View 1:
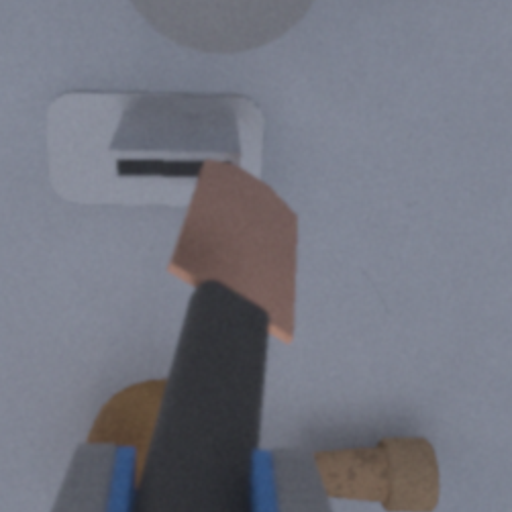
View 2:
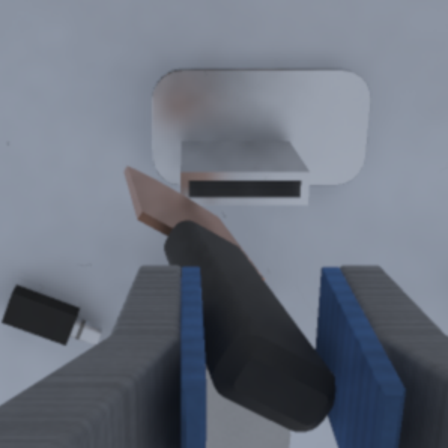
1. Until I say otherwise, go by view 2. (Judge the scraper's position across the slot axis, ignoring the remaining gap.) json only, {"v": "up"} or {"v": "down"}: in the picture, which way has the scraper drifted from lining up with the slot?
{"v": "up"}

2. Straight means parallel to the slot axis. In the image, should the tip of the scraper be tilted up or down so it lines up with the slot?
up

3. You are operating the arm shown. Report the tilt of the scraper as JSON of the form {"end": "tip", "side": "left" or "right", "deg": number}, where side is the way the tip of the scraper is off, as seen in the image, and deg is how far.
{"end": "tip", "side": "left", "deg": 7}

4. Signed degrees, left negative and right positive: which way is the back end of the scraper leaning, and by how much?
+7°

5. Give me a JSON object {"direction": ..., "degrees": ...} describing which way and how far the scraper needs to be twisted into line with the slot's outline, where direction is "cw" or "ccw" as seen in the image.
{"direction": "ccw", "degrees": 31}

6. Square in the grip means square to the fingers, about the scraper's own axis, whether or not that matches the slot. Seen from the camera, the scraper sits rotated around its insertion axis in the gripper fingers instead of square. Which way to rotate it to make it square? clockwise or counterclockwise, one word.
counterclockwise

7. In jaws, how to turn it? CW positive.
-31°

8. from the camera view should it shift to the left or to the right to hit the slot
to the right

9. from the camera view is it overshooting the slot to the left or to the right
to the left
